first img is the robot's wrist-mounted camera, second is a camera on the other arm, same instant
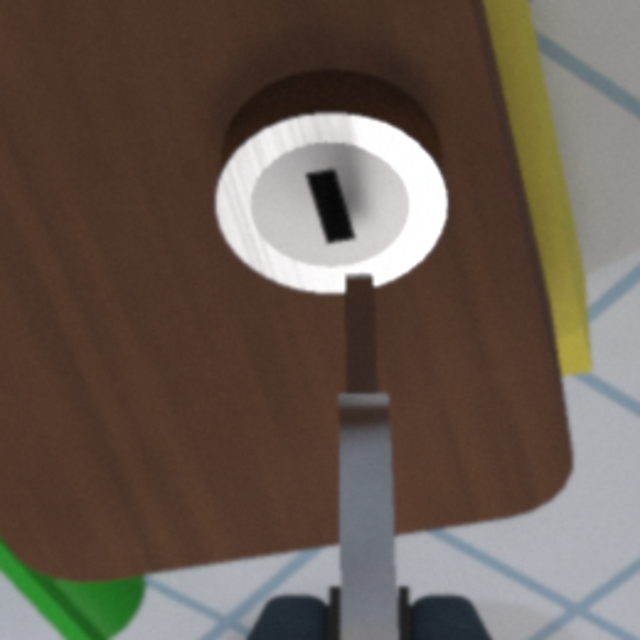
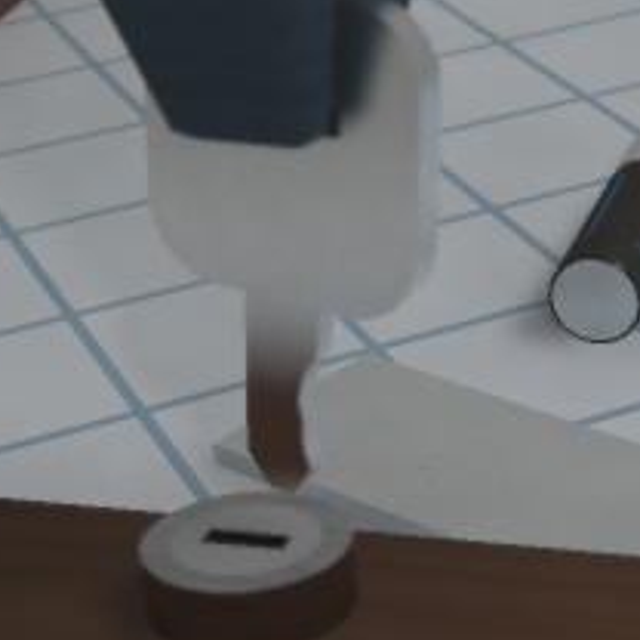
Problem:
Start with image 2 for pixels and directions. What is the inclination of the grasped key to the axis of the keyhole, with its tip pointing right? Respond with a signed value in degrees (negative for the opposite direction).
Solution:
-5
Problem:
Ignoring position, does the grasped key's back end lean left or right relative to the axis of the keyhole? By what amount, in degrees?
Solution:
5 deg right
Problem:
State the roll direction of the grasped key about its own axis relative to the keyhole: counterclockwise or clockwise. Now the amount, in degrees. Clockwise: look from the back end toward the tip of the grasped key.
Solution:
13 deg clockwise
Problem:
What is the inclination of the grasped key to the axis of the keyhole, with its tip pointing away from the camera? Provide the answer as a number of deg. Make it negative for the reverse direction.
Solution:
2
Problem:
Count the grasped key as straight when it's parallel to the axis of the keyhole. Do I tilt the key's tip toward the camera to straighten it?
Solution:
Yes.
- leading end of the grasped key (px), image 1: (358, 282)
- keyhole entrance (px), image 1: (330, 206)
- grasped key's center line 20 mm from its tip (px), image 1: (363, 489)
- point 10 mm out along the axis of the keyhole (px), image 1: (329, 288)
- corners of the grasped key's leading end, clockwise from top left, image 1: (344, 272), (372, 272), (372, 291), (344, 291)
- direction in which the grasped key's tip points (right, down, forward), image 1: [-0.02, -0.59, 0.81]
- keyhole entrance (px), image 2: (246, 539)
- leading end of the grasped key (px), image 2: (290, 485)
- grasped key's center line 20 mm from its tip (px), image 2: (289, 277)
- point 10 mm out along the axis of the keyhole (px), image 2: (235, 439)
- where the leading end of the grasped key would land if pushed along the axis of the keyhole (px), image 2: (295, 536)
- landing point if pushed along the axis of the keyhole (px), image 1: (358, 241)
